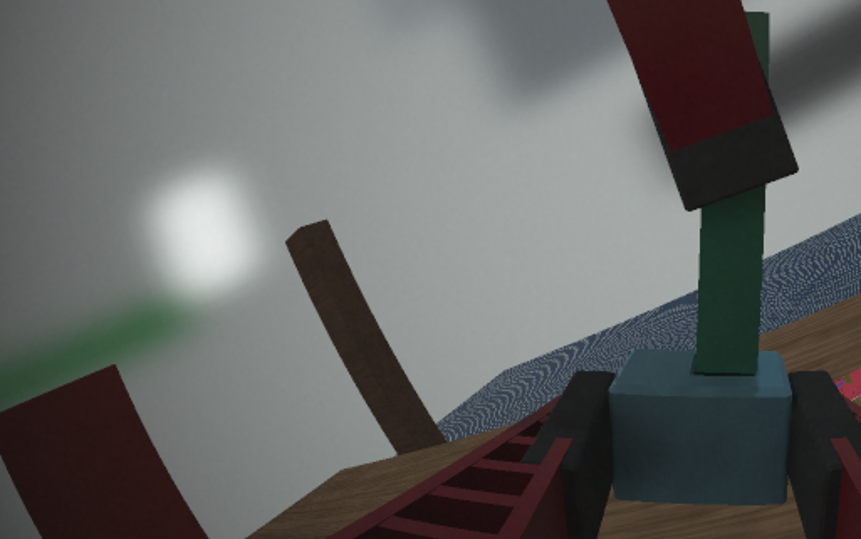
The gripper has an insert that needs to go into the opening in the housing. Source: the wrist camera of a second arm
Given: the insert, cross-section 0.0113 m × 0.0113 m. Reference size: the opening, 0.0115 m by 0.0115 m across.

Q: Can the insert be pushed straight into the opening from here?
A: No. Turn the insert 3° clockwise, as seen from its back end. Then guide it straight in.
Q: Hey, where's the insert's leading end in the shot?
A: (725, 363)
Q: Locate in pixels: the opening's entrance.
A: (725, 364)
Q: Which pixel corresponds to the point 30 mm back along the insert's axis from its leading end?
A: (731, 207)
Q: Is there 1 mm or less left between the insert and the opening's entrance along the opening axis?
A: yes
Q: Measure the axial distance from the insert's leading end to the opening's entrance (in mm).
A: 0 mm
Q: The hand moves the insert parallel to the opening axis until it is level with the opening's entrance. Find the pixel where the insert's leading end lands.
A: (725, 364)
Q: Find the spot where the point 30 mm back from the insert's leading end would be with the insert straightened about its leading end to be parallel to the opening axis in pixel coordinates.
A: (726, 207)
